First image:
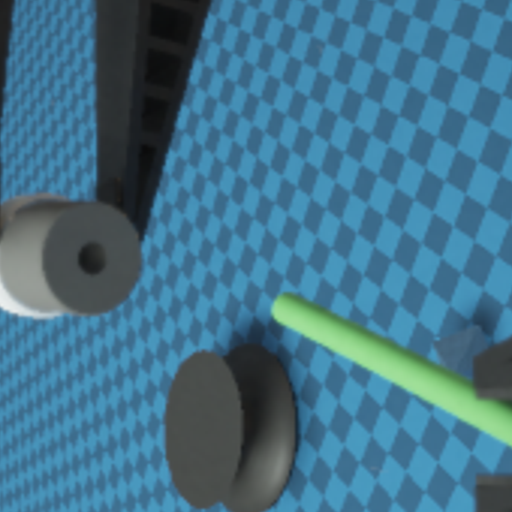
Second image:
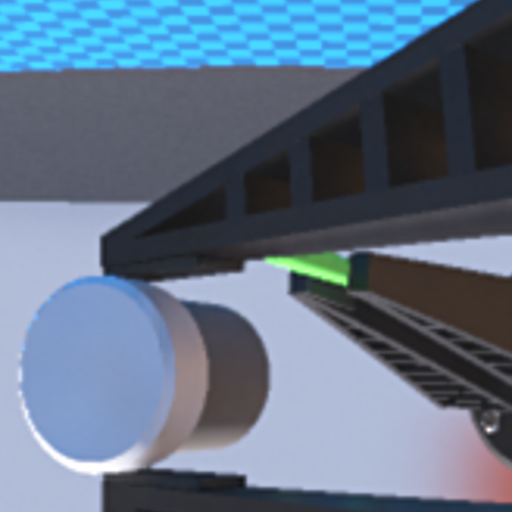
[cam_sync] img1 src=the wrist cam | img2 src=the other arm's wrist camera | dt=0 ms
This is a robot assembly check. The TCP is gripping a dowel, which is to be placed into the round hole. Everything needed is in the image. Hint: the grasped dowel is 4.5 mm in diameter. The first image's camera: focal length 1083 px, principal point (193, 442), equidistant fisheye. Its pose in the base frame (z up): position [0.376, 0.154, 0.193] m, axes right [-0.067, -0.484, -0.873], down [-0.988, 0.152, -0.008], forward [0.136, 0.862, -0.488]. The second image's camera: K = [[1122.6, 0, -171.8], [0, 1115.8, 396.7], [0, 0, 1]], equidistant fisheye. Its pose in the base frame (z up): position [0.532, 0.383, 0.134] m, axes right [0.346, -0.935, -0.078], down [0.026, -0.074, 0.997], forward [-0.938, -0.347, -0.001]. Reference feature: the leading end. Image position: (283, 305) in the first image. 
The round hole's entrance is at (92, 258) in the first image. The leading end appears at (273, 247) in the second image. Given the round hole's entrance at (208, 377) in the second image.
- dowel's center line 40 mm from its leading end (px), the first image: (485, 409)

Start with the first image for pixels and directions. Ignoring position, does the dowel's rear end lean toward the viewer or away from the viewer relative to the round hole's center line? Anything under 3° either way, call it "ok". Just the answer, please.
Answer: ok

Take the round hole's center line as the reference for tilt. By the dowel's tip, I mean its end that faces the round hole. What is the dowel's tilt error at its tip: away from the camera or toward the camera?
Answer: The tip is off by 2° toward the camera.

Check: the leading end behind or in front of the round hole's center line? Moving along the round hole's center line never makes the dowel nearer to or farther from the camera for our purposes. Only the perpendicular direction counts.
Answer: behind

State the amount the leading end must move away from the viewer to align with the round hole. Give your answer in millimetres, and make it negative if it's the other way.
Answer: -18
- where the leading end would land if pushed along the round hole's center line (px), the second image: (182, 226)
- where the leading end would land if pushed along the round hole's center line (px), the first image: (193, 294)
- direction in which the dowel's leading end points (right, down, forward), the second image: [-0.62, 0.04, -0.78]
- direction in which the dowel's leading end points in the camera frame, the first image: [-0.52, -0.39, 0.76]

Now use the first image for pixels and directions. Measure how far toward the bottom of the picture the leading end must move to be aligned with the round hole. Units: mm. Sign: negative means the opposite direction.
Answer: -4
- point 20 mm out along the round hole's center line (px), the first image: (160, 263)

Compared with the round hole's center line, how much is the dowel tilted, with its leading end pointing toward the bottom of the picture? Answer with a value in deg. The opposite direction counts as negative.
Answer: -13

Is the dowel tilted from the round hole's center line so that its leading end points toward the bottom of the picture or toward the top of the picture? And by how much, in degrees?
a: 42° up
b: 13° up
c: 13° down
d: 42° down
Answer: b
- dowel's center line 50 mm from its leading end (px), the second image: (346, 271)

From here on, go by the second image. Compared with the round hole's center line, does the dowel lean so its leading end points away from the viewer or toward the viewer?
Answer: toward

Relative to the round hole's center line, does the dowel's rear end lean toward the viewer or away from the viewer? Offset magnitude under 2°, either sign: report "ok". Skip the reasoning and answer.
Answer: away
